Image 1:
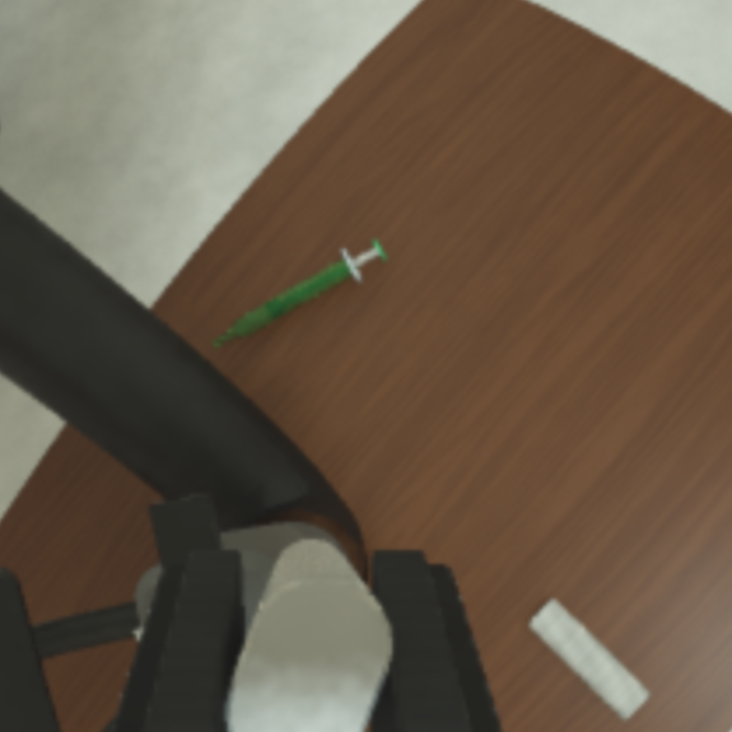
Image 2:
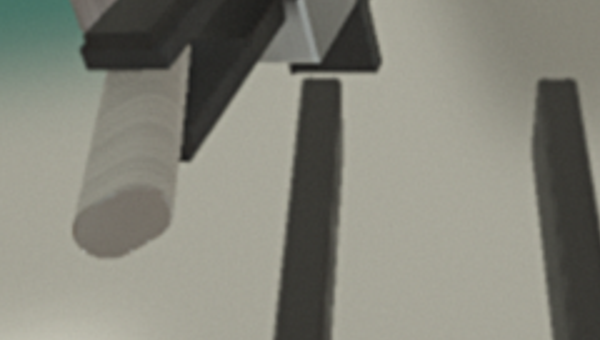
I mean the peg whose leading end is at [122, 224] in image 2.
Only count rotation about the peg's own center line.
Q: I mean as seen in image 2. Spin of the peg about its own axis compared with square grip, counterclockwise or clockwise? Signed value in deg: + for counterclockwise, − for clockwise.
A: +19.8

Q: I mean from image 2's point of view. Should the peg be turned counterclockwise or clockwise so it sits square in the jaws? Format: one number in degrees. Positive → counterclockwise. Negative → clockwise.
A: -19.8

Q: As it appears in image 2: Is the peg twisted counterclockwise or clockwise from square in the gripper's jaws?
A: Counterclockwise
